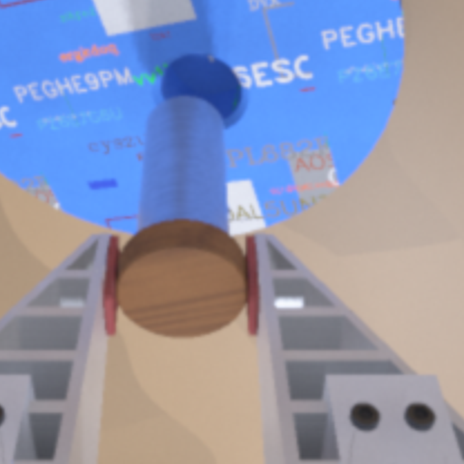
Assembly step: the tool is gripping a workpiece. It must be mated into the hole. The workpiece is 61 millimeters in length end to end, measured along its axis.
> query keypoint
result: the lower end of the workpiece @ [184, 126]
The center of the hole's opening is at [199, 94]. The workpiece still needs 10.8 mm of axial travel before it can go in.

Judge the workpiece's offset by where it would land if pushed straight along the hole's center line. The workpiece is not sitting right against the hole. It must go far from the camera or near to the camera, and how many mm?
Near to the camera, by 3.6 mm.

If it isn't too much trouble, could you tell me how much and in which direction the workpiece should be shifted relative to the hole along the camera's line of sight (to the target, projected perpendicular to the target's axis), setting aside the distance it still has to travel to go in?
3.6 mm toward the camera

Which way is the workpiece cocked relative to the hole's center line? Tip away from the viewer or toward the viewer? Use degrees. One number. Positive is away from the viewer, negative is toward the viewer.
6

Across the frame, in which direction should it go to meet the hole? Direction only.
right

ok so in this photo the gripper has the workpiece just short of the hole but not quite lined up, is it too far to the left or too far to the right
too far to the left

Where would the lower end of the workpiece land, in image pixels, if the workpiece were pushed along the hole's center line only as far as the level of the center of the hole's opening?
[191, 102]

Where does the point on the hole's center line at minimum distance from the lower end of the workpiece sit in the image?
[193, 117]
